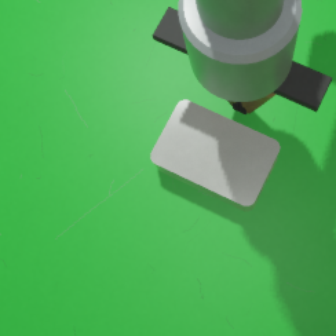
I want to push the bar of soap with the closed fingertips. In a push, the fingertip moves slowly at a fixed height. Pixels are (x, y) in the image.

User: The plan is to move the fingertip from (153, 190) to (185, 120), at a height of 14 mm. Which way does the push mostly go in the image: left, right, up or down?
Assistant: up

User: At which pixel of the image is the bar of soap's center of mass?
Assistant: (216, 156)

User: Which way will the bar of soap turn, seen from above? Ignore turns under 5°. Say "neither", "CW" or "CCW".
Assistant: CW
